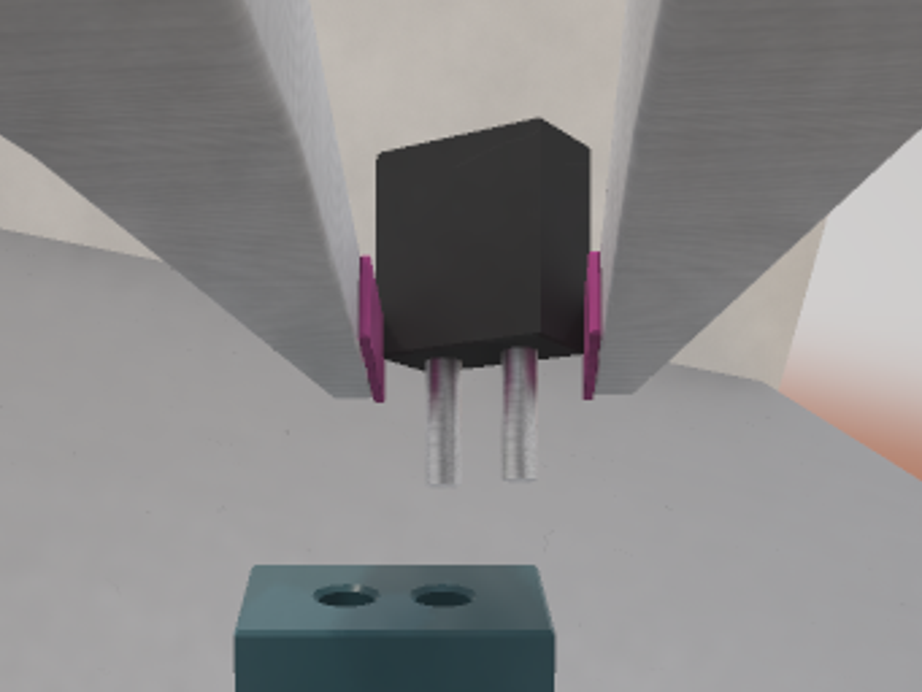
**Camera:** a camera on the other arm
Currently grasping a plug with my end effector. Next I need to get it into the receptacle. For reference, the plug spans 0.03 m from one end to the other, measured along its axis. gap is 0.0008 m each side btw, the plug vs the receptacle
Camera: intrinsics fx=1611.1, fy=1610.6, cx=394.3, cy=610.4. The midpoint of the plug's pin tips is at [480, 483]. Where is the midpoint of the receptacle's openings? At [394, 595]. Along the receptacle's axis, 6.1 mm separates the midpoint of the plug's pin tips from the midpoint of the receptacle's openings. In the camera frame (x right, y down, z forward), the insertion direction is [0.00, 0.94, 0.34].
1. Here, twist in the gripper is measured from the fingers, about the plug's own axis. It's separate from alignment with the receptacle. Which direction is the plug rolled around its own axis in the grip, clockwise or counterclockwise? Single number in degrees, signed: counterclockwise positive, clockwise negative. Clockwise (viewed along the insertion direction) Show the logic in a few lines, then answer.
Across its tip, its midline runs from [429, 487] to [534, 478]
Square in the fingers, that would run from [419, 483] to [542, 483]
So it's rolled about 30° clockwise
=> -30
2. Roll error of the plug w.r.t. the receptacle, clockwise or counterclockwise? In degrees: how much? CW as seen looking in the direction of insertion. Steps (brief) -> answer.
Across its tip, its midline runs from [429, 487] to [534, 478]
Matched to the receptacle, that would run from [419, 482] to [542, 483]
So it's rolled about 35° clockwise
=> Clockwise, 35°
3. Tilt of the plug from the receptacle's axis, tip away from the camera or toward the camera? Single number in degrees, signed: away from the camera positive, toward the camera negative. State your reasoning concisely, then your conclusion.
If it were straight, the plug would be seen about 75° from end-on
It's seen about 97° from end-on
Its back end leans 97 - 75 = 22° away from the camera, so its tip points toward the camera
=> -22
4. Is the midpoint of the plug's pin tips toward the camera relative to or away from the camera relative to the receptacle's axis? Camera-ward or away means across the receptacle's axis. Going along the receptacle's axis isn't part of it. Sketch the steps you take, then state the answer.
Tip at [480, 483], receptacle at [394, 595]
Gap along the axis ≈ 6.1 mm
Pushed straight in, it lands at [479, 548]
Its miss has a component of 47.9 px away from the camera
Scale that way ≈ 3.65 px/mm
Offset = 47.9 / 3.65 = 13.1 mm
=> Away
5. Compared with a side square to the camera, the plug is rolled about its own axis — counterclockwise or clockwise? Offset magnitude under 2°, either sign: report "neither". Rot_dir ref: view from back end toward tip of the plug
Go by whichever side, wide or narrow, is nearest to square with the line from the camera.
Clockwise
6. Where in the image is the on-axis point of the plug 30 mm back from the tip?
[482, 151]
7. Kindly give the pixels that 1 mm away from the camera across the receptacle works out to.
4.0
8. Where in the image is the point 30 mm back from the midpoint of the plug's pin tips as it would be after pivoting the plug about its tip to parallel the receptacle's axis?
[487, 131]
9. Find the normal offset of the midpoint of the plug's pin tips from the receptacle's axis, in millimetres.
15.0 mm
